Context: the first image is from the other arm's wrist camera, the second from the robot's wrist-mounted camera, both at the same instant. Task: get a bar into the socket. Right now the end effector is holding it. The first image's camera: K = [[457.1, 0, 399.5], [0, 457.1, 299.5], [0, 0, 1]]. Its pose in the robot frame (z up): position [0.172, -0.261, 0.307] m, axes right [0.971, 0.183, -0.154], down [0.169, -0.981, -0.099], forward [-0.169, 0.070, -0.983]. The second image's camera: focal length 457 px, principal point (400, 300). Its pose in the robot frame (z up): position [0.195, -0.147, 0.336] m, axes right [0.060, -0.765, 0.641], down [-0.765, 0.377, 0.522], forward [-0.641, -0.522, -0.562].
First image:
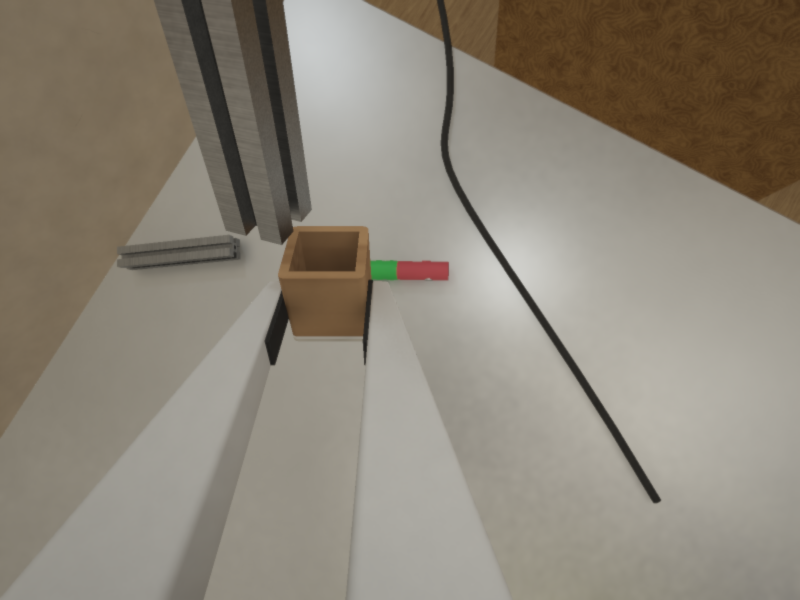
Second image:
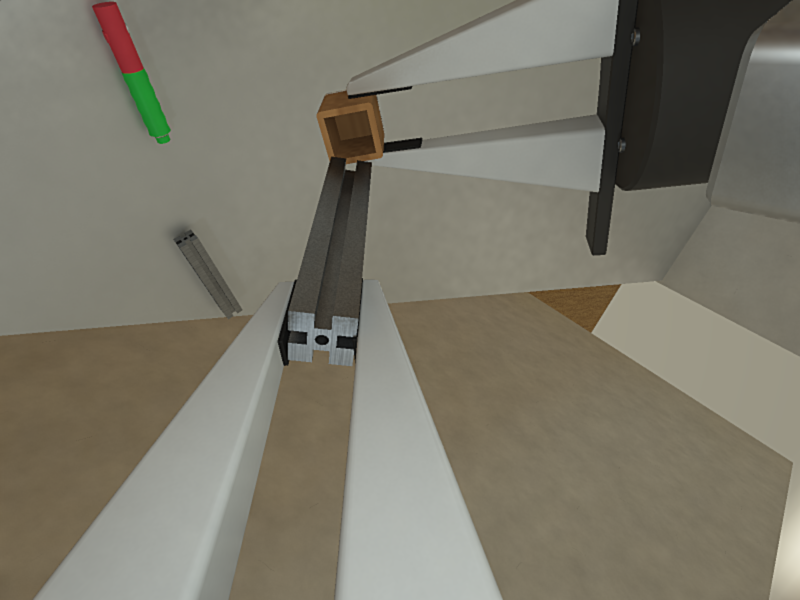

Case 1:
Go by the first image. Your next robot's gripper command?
Turn the bar 19° counterclockwise, as seen from its back end. Shift the bar 11.8 mm right and 6.4 mm towards the camera. Then slide it straight in.

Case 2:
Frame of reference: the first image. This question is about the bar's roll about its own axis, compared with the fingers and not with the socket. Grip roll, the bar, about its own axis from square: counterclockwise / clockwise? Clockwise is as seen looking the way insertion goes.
clockwise
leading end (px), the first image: (270, 219)
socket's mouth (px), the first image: (325, 250)
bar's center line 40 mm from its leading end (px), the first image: (230, 39)
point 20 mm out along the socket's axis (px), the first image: (315, 179)
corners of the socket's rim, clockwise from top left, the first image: (298, 231), (359, 231), (355, 271), (288, 271)
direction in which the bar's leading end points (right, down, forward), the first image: [-0.02, 0.69, 0.72]
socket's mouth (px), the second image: (350, 135)
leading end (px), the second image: (349, 178)
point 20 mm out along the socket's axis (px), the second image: (345, 157)
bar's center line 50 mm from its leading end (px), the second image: (337, 249)
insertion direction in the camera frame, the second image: [0.00, -0.64, 0.77]
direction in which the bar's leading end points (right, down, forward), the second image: [-0.01, -0.62, 0.78]
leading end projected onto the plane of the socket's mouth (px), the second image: (351, 170)
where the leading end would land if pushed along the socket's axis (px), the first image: (275, 243)

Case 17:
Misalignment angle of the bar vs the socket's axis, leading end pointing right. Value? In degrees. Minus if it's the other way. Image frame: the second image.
0
